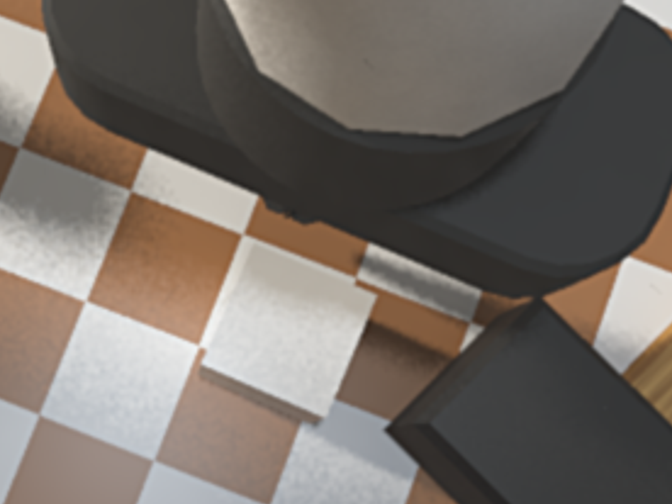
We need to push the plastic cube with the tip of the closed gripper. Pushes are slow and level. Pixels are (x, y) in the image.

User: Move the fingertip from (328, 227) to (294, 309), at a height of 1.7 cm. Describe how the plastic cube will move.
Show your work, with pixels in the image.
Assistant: In the image, it goes mostly down.
The center of mass is at (283, 336).
The push's line passes through the center of mass.
Pushing down, through the center of mass, slides it with almost no turn.
Answer: It slides along with almost no turn.
